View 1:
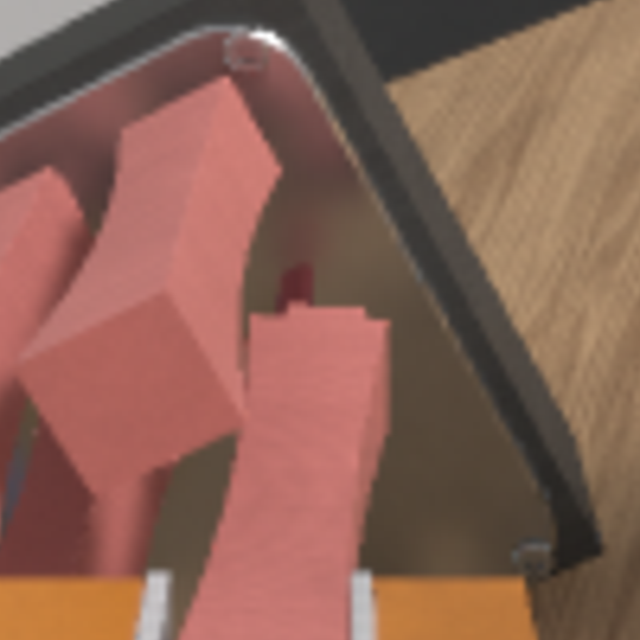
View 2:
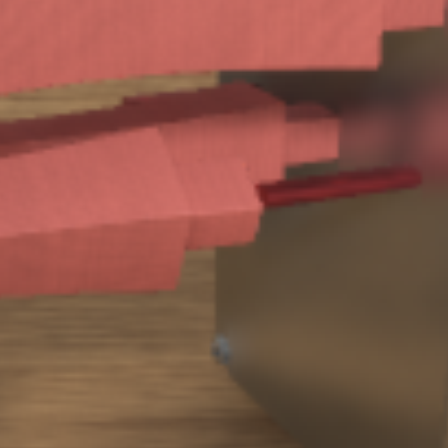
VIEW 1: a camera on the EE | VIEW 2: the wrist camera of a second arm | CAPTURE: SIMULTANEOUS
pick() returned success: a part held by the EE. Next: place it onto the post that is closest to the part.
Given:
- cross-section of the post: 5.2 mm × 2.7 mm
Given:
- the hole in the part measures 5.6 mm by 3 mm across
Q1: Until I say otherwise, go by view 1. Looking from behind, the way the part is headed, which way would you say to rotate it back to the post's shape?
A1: Counterclockwise.
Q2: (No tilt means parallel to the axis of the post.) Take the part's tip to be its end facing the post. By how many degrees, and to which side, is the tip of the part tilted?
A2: 3° to the right
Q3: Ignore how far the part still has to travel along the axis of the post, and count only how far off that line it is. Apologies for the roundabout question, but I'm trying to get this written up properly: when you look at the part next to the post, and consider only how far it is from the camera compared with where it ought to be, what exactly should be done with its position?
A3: Move it farther from the camera
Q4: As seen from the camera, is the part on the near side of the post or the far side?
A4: near
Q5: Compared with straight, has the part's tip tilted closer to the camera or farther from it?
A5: Closer to the camera.
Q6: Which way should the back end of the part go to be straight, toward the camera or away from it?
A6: Toward the camera, by 2°.
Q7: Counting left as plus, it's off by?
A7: -4 mm
